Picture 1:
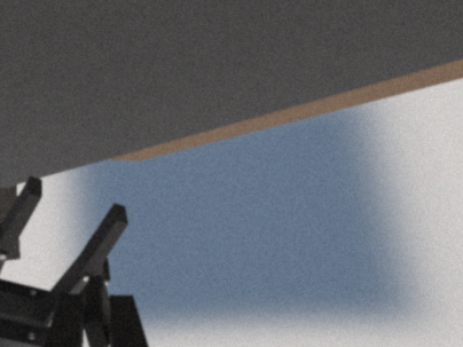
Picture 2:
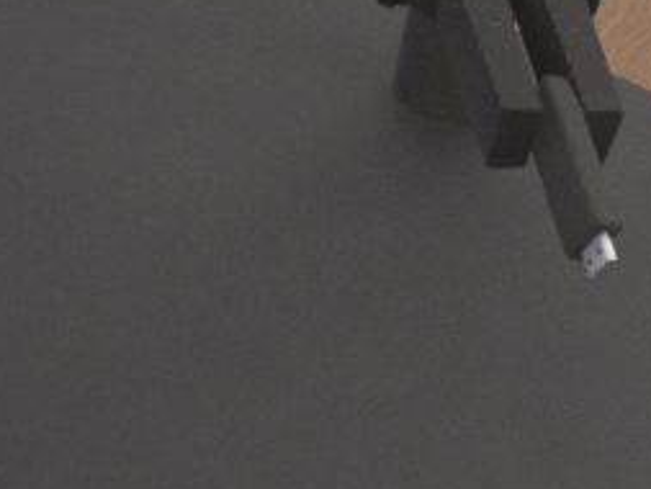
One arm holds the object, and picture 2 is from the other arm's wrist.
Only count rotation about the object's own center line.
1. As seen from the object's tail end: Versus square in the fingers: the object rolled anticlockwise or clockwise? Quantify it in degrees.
16 degrees anticlockwise
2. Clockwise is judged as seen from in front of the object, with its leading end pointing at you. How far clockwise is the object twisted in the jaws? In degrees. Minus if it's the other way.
16
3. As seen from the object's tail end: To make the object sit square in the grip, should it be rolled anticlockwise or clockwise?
clockwise
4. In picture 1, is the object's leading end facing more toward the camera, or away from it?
away
